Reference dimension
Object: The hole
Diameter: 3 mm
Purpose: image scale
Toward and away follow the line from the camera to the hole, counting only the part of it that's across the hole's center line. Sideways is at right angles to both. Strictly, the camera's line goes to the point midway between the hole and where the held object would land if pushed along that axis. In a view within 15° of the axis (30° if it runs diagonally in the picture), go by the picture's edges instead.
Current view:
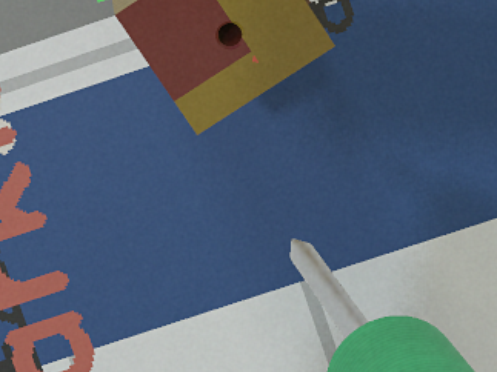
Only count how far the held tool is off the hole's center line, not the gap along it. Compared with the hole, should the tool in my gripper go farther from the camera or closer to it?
It should go closer to the camera.

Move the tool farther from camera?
No

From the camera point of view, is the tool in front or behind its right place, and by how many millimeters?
Behind, 5 mm

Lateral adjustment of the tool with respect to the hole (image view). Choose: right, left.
Right

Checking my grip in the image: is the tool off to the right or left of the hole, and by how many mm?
Left, 2 mm

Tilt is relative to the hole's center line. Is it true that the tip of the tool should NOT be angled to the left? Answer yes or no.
yes
